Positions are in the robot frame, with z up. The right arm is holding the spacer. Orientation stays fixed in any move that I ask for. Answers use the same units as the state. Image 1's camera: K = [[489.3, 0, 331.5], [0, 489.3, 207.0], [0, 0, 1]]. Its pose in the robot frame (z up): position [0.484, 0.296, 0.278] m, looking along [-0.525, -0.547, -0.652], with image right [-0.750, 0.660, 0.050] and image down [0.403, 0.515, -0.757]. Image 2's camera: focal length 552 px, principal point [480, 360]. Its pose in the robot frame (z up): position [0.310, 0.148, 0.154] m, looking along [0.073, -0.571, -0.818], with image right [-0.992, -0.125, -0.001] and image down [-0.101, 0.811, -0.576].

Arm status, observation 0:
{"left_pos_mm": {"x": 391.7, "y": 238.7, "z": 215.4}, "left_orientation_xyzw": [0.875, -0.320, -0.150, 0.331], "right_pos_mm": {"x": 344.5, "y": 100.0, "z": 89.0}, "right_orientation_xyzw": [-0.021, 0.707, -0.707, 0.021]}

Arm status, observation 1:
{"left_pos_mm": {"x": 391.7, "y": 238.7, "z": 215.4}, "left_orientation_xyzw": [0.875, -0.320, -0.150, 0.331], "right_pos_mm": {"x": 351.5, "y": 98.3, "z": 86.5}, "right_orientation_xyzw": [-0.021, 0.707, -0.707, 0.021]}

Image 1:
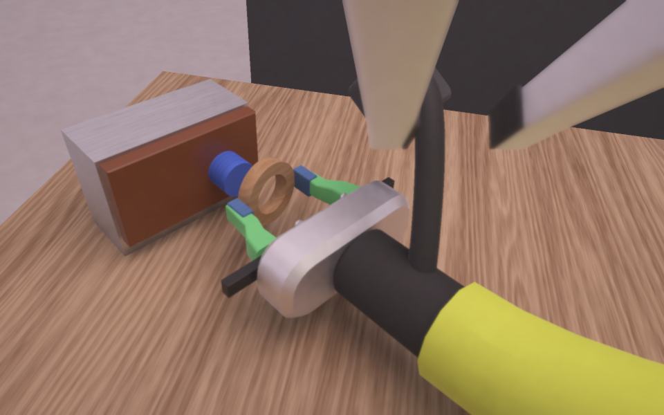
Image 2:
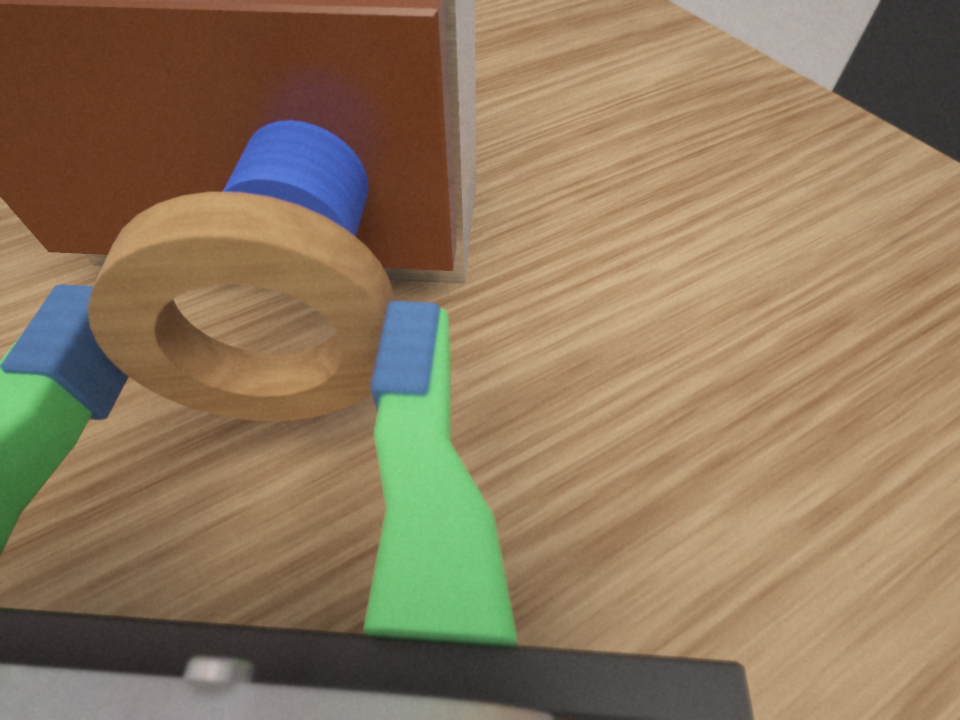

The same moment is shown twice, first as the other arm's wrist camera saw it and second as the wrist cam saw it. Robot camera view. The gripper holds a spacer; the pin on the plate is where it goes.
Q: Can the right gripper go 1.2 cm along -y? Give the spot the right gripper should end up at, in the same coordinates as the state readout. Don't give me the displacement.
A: {"x": 351.5, "y": 86.3, "z": 86.5}
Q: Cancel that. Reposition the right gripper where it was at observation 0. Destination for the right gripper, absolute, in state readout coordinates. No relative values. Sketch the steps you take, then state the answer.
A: Now at {"x": 351.5, "y": 98.3, "z": 86.5}
Move by {"x": -7.0, "y": 1.7, "z": 2.5}
x: 351.5 - 7.0 = 344.5
y: 98.3 + 1.7 = 100.0
z: 86.5 + 2.5 = 89.0
=> {"x": 344.5, "y": 100.0, "z": 89.0}
